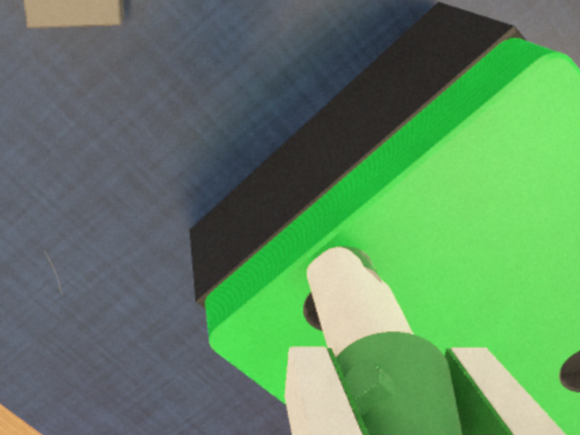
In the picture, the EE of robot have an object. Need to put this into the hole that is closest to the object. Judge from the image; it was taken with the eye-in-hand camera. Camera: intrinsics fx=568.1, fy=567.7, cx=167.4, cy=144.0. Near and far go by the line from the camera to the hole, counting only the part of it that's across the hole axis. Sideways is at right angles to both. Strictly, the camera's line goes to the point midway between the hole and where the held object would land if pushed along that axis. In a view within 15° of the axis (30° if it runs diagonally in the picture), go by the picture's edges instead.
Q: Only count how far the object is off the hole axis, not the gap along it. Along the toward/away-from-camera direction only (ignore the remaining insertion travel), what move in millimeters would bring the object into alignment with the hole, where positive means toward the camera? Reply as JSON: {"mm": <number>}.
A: {"mm": -11}
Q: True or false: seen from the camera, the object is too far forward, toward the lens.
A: True
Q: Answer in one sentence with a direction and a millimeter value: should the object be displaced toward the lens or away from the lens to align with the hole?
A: It should be displaced 11 mm away from the lens.
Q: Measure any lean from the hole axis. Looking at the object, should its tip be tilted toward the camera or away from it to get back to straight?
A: toward
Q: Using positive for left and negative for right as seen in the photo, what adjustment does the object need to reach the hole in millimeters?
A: +6 mm
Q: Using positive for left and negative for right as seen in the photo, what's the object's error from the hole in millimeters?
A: -6 mm
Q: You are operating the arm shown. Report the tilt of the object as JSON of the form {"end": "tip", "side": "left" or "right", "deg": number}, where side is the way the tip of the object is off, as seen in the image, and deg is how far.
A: {"end": "tip", "side": "right", "deg": 3}
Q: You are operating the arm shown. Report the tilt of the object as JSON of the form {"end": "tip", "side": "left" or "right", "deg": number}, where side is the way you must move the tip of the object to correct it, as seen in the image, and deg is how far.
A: {"end": "tip", "side": "left", "deg": 3}
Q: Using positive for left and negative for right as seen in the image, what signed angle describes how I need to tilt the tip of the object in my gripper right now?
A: 3°
